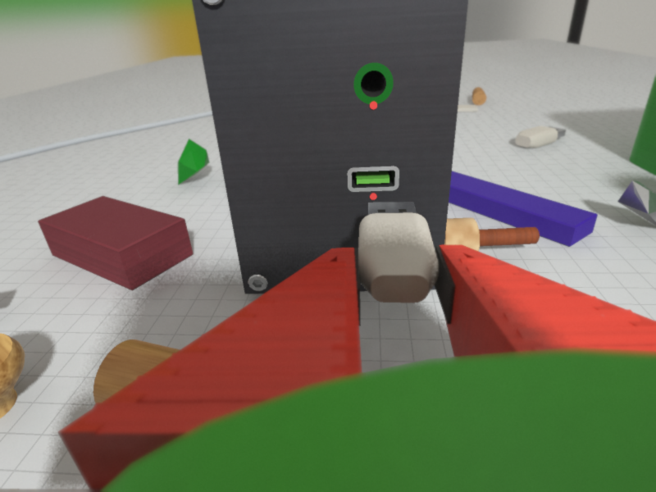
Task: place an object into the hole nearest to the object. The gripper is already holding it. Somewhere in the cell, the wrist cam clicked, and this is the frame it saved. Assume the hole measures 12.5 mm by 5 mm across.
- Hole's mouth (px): x=373, y=179
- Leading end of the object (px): x=390, y=209
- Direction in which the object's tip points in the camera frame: [0.08, -0.50, 0.86]
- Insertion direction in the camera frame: [0.03, -0.49, 0.87]
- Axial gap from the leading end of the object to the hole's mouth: 12.6 mm
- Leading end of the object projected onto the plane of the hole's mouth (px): x=386, y=191
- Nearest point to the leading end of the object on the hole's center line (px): x=376, y=196
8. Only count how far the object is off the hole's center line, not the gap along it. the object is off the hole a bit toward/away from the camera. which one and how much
away, 4.7 mm
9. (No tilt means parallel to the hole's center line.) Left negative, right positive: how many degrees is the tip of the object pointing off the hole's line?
3°
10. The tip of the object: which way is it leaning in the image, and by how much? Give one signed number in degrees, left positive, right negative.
-3°
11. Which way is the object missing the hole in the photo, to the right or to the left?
It's missing it to the right.
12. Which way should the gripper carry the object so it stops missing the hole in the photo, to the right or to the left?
It should carry it to the left.
